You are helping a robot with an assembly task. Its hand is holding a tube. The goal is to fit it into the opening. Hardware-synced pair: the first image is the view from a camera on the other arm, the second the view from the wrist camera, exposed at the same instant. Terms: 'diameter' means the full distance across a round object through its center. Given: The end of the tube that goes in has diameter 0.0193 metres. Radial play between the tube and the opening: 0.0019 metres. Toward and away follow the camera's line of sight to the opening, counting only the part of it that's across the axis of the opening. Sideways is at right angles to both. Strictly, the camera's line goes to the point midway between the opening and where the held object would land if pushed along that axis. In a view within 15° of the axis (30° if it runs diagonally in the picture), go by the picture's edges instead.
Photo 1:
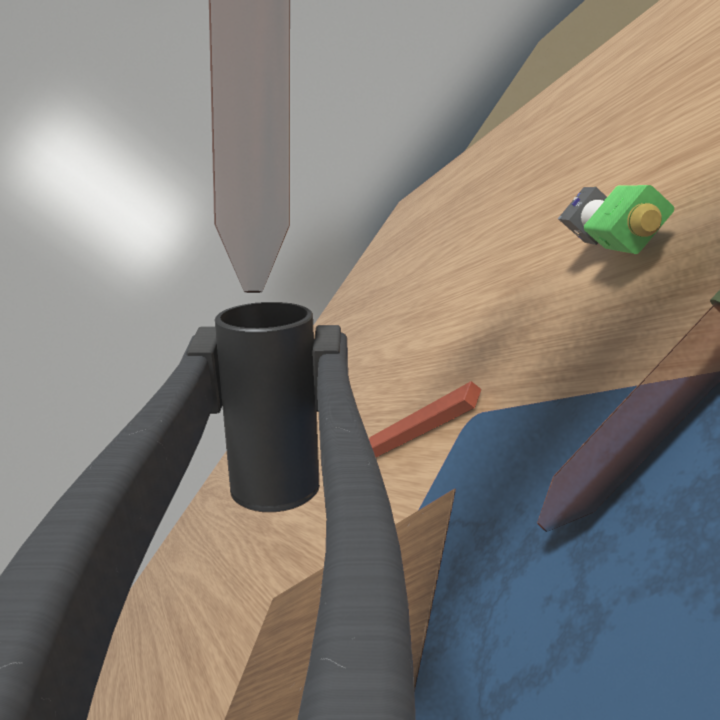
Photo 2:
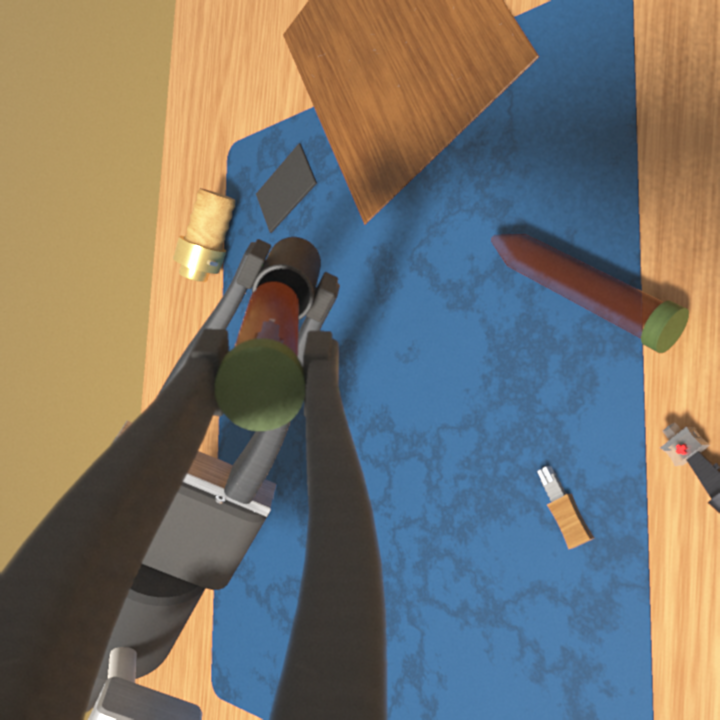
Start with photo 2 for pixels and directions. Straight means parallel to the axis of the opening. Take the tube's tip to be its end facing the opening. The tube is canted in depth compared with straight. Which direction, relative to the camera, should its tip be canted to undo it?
Toward the camera

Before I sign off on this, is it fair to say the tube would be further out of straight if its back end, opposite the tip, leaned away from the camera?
No

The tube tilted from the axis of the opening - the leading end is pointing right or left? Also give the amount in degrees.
Left, 3°

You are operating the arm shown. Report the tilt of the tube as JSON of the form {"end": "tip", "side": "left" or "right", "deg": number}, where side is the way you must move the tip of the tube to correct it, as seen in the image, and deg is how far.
{"end": "tip", "side": "right", "deg": 3}

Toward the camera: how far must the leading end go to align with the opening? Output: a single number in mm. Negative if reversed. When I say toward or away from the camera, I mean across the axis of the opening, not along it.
0

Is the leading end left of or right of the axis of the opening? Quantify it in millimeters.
Left, 2 mm

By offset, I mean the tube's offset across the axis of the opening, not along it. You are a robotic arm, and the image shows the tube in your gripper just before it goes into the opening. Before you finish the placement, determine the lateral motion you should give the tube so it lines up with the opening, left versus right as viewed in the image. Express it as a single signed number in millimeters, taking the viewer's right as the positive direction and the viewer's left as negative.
+2 mm
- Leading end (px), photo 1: [253, 291]
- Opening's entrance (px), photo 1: [264, 314]
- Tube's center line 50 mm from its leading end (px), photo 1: [250, 89]
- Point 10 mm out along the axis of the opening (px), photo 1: [261, 278]
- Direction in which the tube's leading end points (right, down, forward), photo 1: [-0.02, 0.97, 0.23]
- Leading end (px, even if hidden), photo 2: [275, 296]
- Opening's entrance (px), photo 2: [282, 294]
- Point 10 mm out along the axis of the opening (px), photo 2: [280, 302]
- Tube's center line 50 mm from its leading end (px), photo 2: [270, 328]
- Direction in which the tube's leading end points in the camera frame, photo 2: [-0.08, -0.30, 0.95]
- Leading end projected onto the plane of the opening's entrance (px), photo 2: [277, 292]
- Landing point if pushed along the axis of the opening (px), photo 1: [254, 314]

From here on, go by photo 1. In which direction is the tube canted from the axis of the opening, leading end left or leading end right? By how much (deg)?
Left, 3°
